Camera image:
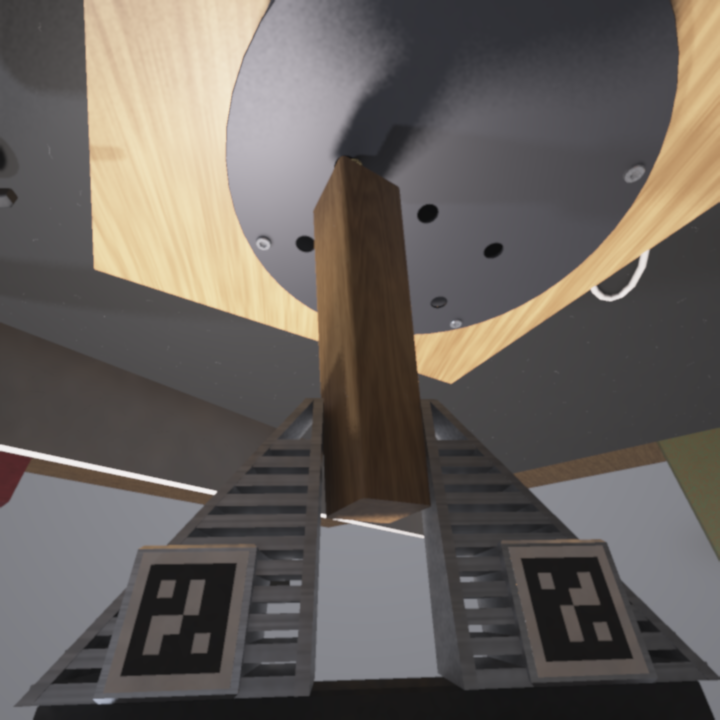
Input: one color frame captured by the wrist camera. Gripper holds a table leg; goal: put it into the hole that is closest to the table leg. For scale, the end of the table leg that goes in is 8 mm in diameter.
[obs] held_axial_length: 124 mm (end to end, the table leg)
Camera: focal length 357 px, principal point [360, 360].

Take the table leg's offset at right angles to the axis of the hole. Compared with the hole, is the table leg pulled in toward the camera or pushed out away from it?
Pulled in

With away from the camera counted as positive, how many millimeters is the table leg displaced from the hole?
-1 mm

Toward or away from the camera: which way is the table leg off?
Toward the camera

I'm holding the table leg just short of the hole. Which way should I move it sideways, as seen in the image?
Left.

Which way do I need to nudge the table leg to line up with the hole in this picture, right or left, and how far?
Left, 3 mm

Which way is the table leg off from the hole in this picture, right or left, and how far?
Right, 3 mm
